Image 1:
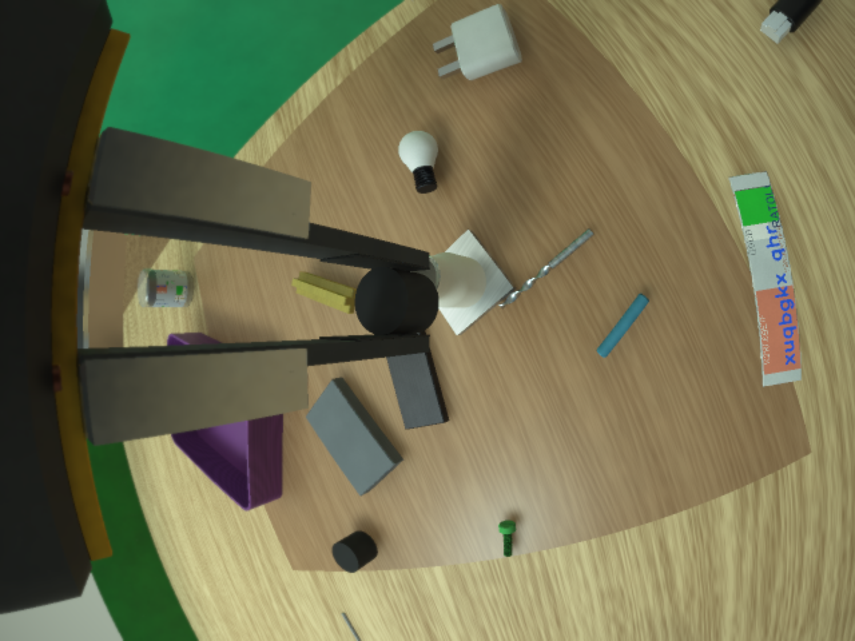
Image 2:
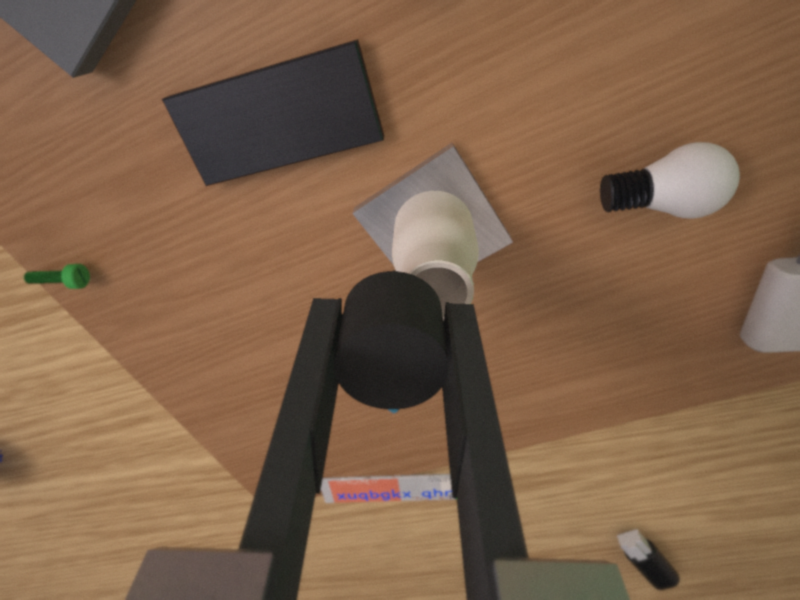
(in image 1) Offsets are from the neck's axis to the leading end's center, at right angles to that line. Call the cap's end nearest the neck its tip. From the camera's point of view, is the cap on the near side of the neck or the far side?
The near side.
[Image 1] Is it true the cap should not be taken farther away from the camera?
No
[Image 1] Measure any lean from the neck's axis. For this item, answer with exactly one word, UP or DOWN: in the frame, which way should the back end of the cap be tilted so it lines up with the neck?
DOWN
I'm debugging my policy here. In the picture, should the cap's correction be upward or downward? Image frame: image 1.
Upward
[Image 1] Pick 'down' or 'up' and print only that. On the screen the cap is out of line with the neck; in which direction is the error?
down
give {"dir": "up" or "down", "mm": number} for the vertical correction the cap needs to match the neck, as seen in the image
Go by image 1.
{"dir": "up", "mm": 11.3}
